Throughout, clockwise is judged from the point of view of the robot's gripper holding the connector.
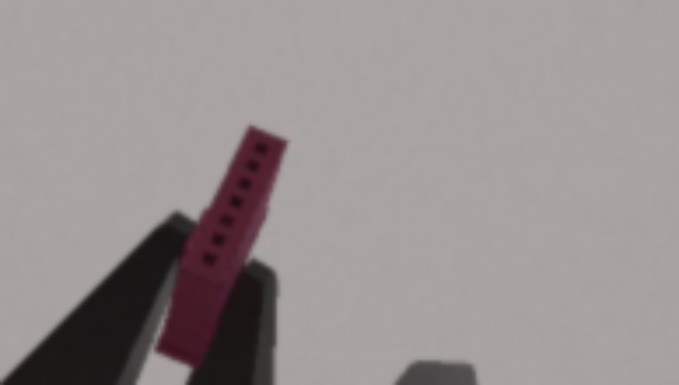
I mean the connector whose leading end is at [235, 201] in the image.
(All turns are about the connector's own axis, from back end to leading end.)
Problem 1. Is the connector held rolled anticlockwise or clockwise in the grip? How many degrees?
11 degrees clockwise
